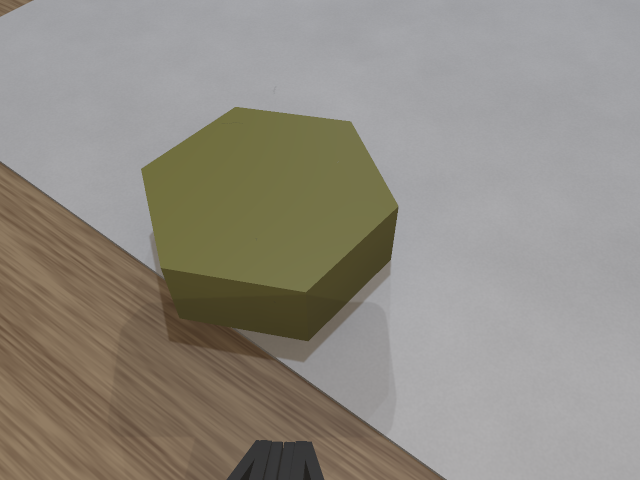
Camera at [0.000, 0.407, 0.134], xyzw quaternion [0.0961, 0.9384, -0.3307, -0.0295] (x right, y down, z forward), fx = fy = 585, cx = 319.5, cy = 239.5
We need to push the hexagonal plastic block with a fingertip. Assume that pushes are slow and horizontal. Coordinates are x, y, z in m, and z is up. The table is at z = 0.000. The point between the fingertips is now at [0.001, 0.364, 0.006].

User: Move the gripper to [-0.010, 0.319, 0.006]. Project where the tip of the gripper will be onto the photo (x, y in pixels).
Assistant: [295, 280]

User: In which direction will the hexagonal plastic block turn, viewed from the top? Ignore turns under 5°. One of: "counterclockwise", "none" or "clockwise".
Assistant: counterclockwise
